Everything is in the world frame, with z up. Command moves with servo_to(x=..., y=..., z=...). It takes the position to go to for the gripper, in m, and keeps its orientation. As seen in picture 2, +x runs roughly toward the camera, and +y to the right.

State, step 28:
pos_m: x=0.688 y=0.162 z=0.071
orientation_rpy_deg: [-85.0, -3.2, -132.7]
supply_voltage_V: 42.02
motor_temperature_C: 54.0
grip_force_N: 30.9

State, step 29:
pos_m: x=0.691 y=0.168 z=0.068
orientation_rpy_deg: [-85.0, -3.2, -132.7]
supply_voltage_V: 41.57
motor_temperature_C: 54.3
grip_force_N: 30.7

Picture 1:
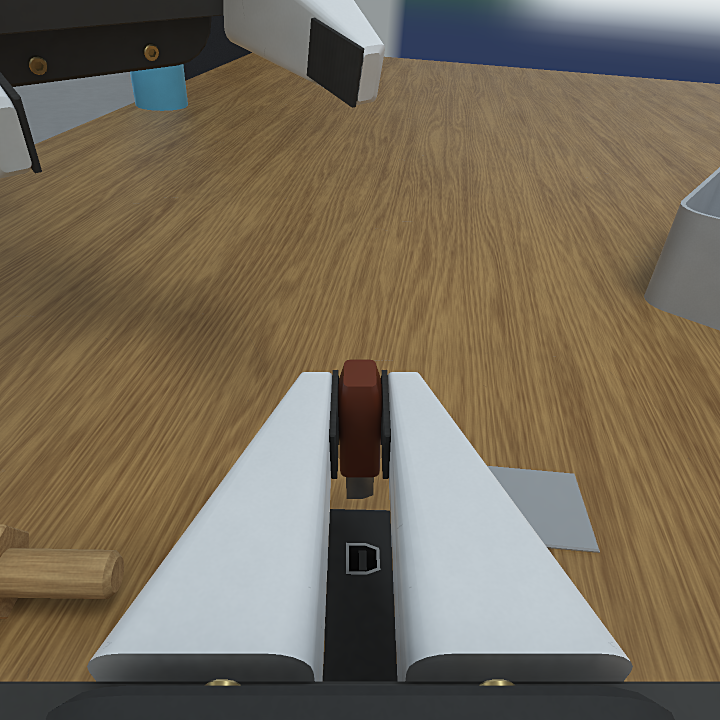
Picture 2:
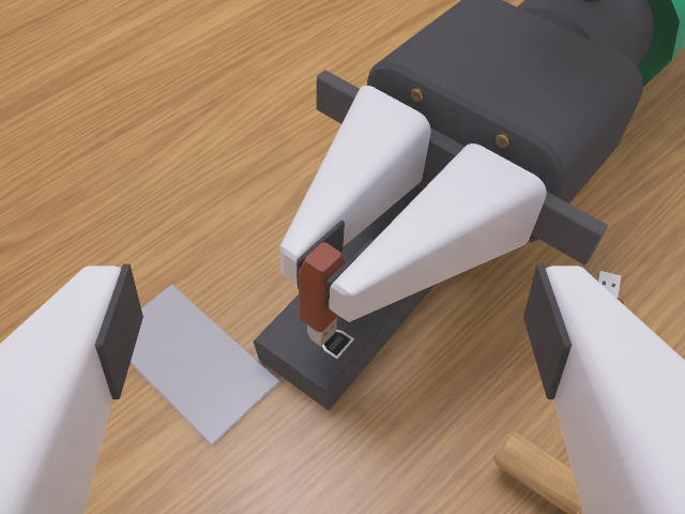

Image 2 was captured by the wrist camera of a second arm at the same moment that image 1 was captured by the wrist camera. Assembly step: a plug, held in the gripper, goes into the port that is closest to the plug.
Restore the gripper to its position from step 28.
servo_to(x=0.688, y=0.162, z=0.071)

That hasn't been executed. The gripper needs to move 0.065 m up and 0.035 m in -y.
servo_to(x=0.691, y=0.133, z=0.133)

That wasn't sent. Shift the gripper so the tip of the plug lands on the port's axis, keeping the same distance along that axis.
servo_to(x=0.684, y=0.172, z=0.068)
